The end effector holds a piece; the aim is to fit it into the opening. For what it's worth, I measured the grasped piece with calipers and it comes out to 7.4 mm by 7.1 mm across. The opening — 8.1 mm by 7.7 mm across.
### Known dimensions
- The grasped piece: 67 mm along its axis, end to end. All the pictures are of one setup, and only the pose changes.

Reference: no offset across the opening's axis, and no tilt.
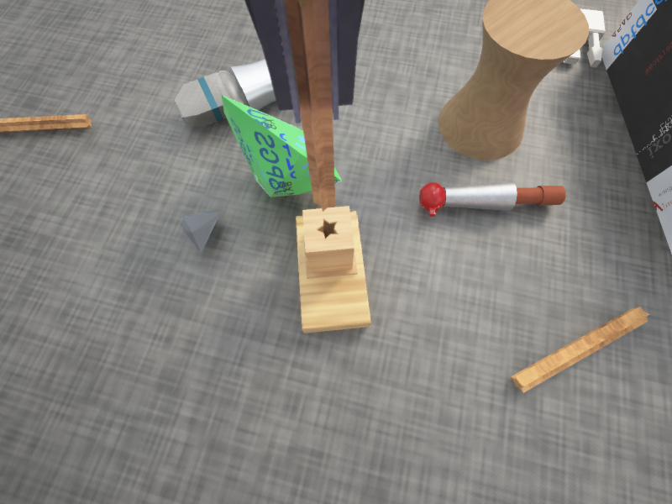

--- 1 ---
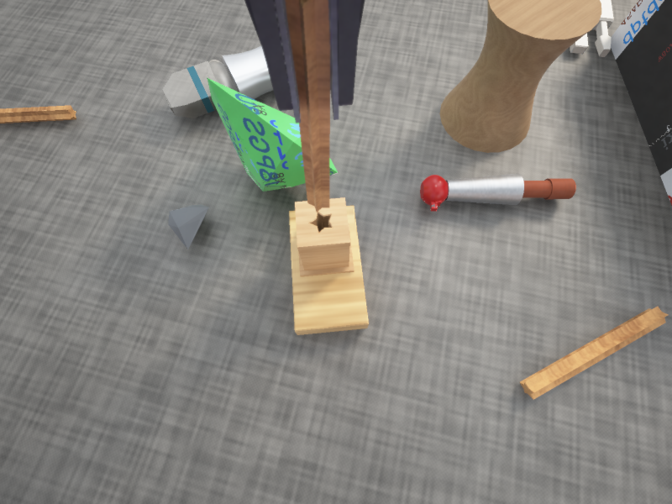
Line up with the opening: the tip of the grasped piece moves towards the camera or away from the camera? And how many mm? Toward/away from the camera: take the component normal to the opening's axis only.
towards, 1.7 mm
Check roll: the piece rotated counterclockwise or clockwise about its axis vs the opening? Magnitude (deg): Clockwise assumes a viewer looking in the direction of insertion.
0.0 deg
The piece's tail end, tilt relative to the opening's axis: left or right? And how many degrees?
right, 2.0 deg
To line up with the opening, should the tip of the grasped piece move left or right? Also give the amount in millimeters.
0.0 mm
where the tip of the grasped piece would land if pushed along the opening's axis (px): [321, 217]

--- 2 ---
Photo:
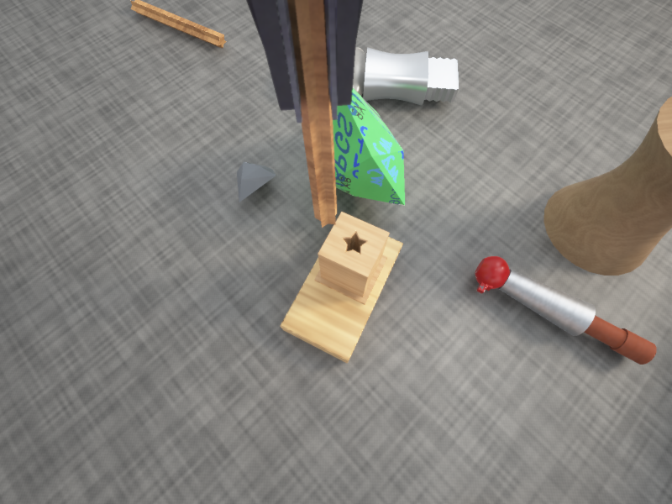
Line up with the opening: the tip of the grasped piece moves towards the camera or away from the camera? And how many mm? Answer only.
towards, 4.6 mm
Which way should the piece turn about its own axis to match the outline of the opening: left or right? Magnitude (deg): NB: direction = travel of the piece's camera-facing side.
left, 21.7 deg
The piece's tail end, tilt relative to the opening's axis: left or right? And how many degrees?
left, 1.8 deg
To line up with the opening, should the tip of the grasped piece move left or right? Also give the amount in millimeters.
right, 9.3 mm
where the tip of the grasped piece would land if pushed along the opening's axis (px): [327, 230]

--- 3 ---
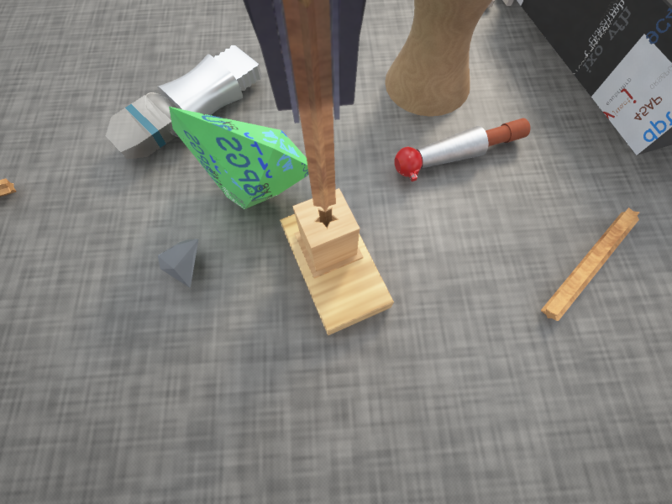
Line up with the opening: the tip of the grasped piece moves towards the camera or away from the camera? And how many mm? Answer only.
towards, 0.2 mm
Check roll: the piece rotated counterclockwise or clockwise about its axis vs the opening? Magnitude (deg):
0.0 deg
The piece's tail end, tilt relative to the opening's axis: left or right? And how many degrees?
0.0 deg
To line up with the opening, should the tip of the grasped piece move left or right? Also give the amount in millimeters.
left, 0.1 mm
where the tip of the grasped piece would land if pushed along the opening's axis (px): [325, 216]

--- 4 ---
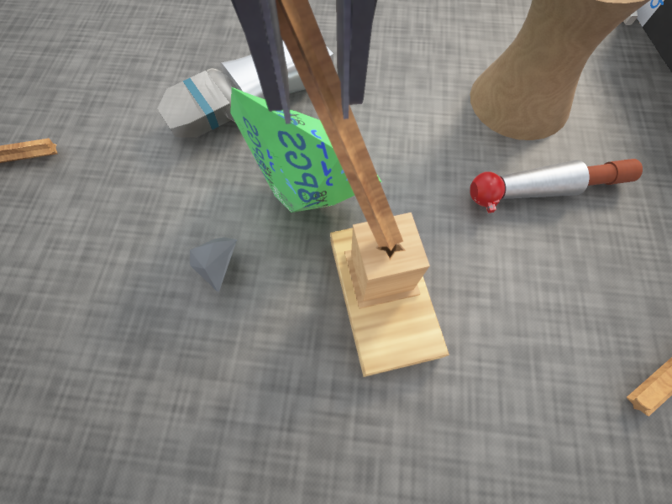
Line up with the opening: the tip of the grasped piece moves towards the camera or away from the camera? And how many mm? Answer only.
0.0 mm
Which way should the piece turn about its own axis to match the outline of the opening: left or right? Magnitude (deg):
left, 3.5 deg
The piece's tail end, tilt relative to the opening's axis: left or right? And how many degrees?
left, 29.3 deg
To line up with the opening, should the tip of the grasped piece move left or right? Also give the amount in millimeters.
0.0 mm
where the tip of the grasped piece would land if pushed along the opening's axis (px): [390, 244]

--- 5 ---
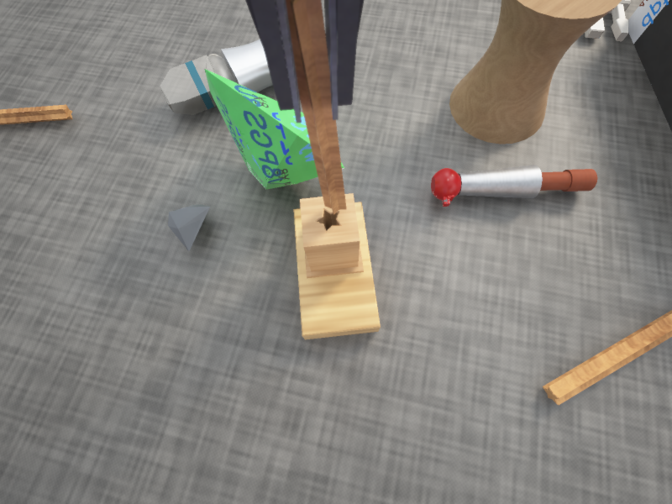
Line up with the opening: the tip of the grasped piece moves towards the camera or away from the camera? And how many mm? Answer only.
towards, 3.3 mm
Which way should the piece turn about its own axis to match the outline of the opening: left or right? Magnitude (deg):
right, 0.7 deg
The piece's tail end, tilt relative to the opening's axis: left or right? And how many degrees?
left, 3.0 deg
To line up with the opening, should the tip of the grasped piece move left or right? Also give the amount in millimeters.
left, 3.0 mm
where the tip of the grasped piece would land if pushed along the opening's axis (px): [336, 210]

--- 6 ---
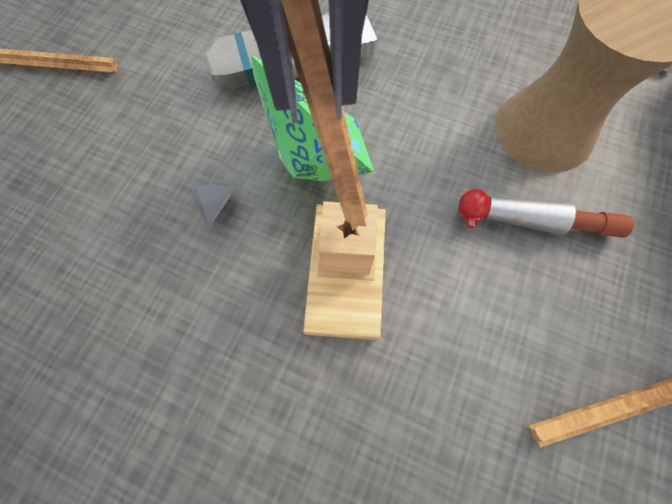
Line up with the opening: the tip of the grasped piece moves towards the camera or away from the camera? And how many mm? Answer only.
away, 0.1 mm
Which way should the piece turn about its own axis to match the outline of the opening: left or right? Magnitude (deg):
right, 1.4 deg
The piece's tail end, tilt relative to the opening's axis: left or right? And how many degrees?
left, 12.3 deg
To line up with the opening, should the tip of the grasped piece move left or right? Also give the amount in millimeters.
left, 2.8 mm
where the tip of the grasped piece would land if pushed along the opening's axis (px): [356, 228]

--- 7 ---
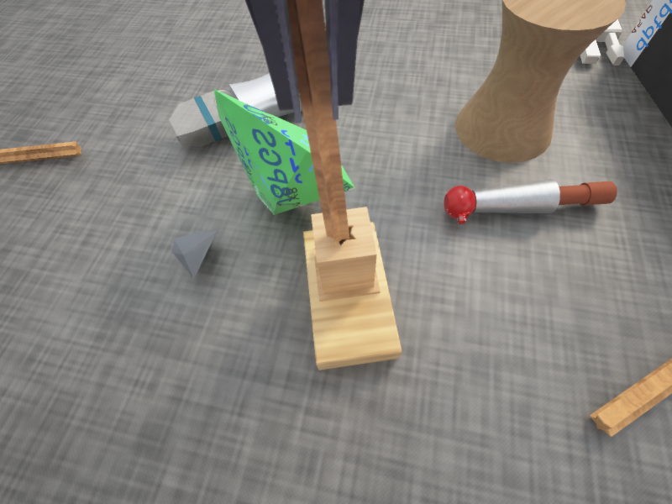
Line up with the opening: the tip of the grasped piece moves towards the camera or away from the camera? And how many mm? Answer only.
away, 1.3 mm
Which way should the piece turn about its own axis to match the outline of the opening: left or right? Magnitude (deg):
right, 2.3 deg
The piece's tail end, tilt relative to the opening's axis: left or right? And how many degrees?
left, 2.2 deg
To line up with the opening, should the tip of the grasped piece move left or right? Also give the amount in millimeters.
right, 1.2 mm
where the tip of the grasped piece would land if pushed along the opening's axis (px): [339, 237]
